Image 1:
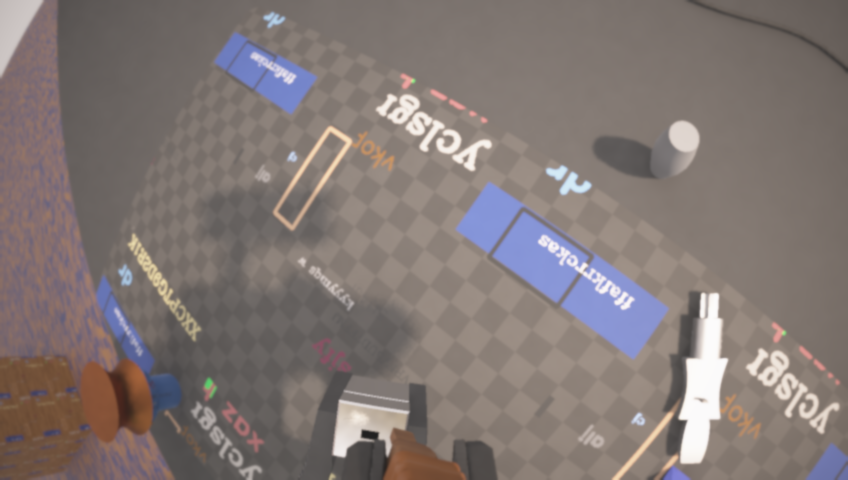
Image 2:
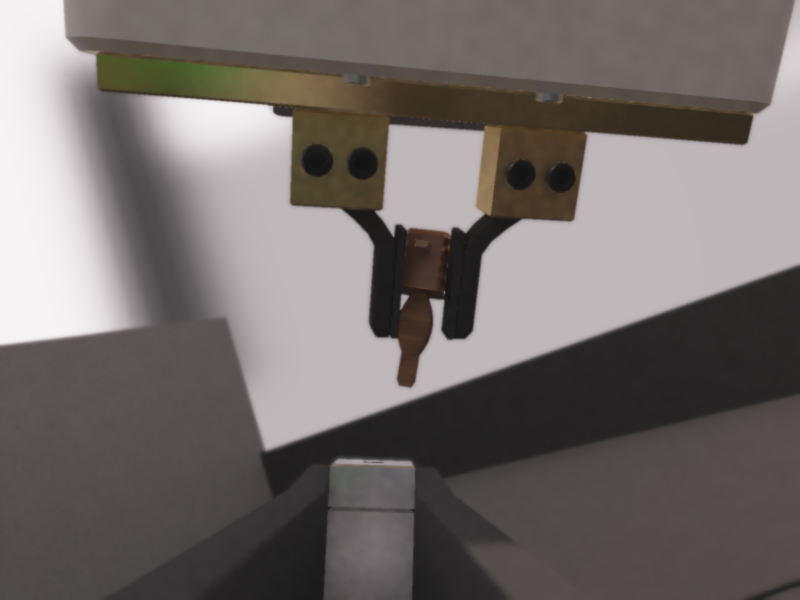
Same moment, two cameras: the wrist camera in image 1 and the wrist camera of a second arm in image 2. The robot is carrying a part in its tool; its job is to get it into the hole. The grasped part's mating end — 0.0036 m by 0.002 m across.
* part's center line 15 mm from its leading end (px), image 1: [413, 470]
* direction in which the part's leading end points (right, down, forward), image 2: [-0.17, 0.97, -0.19]
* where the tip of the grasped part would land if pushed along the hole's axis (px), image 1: [401, 408]

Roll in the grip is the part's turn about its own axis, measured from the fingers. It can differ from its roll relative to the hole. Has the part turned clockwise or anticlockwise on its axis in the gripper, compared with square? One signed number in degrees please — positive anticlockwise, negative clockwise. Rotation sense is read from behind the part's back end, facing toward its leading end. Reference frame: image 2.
-19.9
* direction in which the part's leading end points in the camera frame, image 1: [-0.18, 0.06, 0.98]

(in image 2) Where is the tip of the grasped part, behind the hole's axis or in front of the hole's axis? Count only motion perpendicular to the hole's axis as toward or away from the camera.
behind
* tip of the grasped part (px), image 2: [404, 386]
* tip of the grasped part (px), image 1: [400, 432]
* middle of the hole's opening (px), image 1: [369, 435]
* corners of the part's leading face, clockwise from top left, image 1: [395, 427], [407, 431], [405, 437], [392, 433]
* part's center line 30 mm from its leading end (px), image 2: [428, 244]

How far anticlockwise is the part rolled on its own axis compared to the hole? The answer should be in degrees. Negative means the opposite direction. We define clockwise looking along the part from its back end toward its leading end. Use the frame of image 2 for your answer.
-10.7
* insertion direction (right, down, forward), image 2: [-0.03, 0.98, -0.18]
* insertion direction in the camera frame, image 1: [-0.04, 0.08, 1.00]
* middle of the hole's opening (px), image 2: [373, 462]
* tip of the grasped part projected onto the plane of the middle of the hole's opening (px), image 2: [402, 460]
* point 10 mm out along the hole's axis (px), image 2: [375, 407]
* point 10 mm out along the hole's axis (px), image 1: [365, 453]

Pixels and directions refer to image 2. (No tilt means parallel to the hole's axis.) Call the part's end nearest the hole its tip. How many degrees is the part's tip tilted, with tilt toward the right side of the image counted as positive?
-7.9°
